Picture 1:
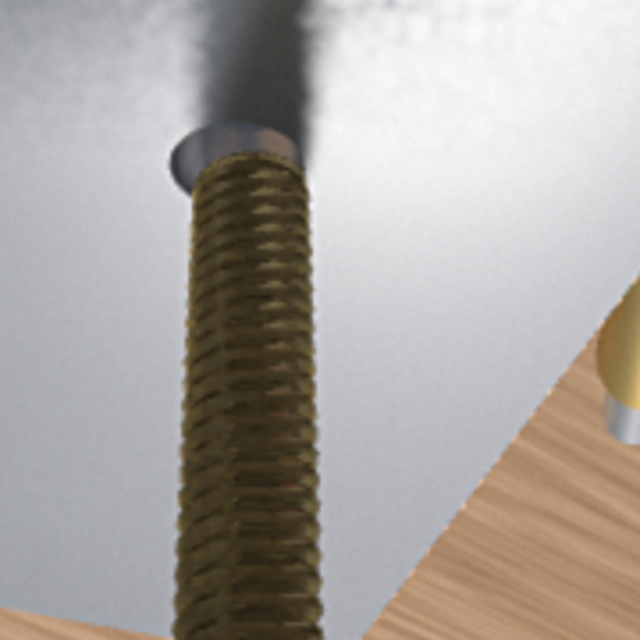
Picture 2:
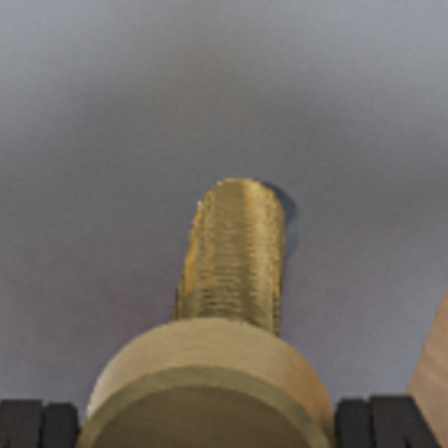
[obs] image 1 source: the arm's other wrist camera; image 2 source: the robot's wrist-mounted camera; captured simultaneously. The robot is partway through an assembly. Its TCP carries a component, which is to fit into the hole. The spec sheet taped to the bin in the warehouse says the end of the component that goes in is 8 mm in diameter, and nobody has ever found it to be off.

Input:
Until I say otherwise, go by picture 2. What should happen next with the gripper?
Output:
Swing the component's back end 4° right, pivoting on its tip. Move the component 0.9 mm right and 1.2 mm away from the camera. Then slide it straight in.
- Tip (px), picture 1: (251, 185)
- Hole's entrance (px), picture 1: (237, 167)
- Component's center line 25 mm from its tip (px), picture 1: (248, 601)
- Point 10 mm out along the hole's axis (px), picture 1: (221, 306)
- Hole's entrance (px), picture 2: (251, 228)
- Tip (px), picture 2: (240, 218)
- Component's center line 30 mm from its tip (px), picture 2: (218, 376)
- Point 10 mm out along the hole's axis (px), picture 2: (256, 274)
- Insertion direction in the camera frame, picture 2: [-0.02, -0.36, 0.93]
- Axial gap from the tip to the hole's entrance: 0.4 mm
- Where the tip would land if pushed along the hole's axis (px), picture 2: (239, 216)
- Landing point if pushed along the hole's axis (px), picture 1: (251, 179)
